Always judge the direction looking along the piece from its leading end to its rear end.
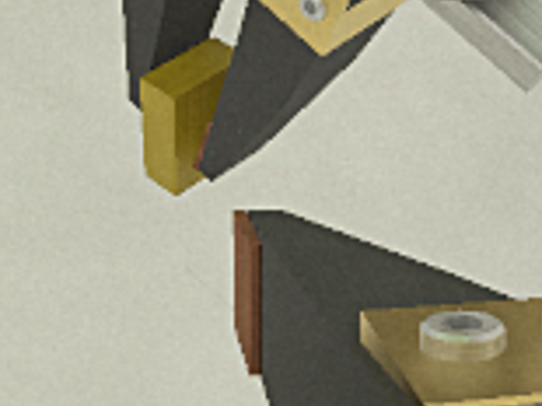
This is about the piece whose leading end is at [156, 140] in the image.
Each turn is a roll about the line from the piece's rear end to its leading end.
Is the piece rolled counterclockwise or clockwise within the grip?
Counterclockwise
